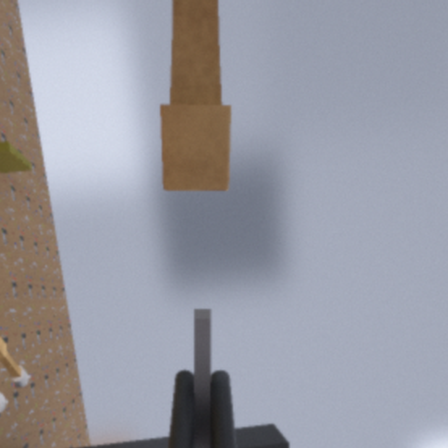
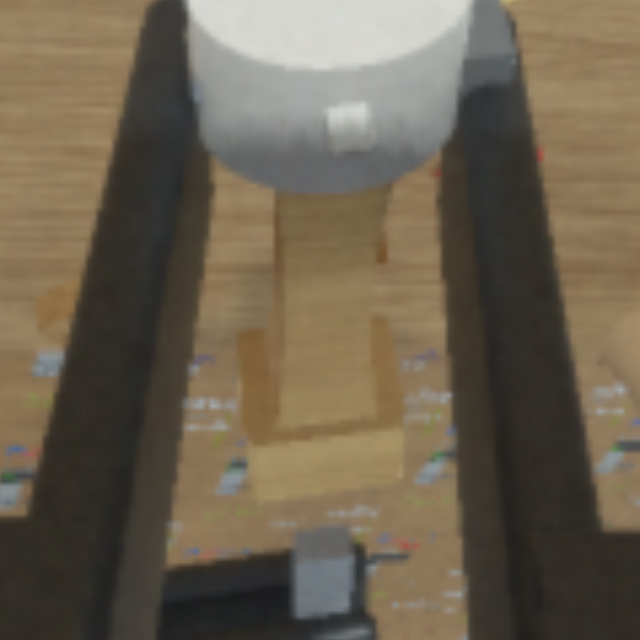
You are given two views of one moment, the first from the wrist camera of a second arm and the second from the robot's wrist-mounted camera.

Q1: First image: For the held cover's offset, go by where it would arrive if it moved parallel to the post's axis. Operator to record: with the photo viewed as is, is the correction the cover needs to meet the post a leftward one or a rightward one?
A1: Rightward
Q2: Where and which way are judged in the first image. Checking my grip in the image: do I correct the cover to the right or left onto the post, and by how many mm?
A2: Right, 1.4 mm
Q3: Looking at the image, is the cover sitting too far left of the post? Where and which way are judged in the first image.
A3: Yes
